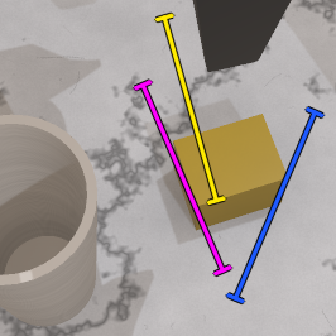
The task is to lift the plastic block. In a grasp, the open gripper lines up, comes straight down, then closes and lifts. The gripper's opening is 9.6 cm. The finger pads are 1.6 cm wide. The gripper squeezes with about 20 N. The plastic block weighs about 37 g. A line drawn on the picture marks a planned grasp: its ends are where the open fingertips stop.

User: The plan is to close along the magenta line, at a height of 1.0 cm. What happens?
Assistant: It's held firmly, and lifts cleanly.
